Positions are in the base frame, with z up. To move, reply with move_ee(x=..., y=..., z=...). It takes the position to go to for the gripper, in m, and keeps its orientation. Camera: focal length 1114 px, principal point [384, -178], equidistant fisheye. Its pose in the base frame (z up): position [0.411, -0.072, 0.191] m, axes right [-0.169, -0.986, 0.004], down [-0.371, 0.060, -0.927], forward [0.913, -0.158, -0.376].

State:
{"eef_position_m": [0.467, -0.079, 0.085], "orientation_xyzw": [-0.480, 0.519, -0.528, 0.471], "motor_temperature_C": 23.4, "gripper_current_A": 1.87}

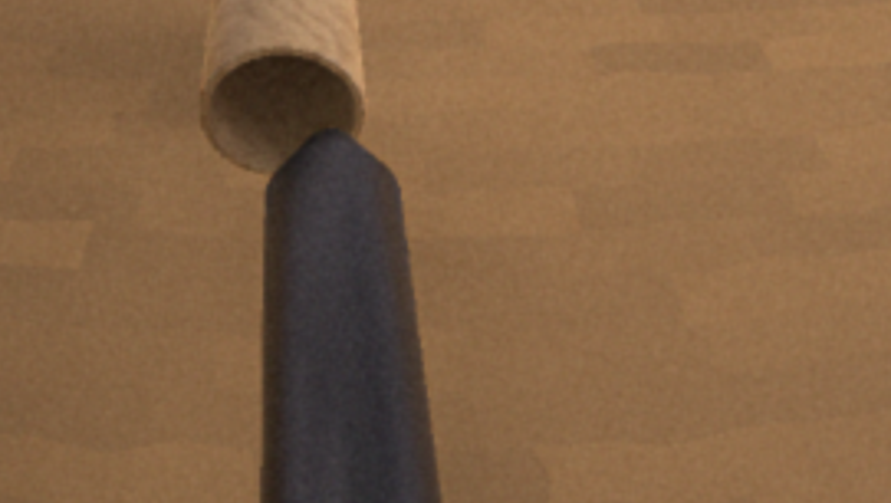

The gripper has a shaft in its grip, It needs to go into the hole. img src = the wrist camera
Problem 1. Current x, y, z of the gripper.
[0.467, -0.079, 0.085]

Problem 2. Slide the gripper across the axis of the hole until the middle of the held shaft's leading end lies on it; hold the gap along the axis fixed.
move_ee(x=0.468, y=-0.072, z=0.087)
